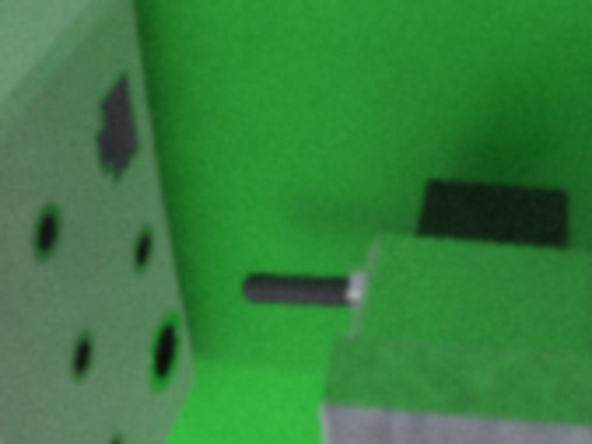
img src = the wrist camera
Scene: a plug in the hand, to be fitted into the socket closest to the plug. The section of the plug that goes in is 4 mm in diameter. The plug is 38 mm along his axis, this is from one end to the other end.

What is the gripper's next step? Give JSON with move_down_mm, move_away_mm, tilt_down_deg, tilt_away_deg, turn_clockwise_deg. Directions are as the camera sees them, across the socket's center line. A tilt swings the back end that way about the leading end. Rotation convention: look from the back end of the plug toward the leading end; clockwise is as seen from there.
{"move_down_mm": -2.4, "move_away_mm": 2.0, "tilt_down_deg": 7, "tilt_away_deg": 4, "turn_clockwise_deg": 0}
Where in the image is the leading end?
[245, 287]
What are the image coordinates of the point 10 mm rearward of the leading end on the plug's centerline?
[318, 291]
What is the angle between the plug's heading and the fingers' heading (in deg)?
86 deg
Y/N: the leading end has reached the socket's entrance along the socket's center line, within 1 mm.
No
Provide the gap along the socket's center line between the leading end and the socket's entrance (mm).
16 mm
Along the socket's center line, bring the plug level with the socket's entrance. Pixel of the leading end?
[134, 265]
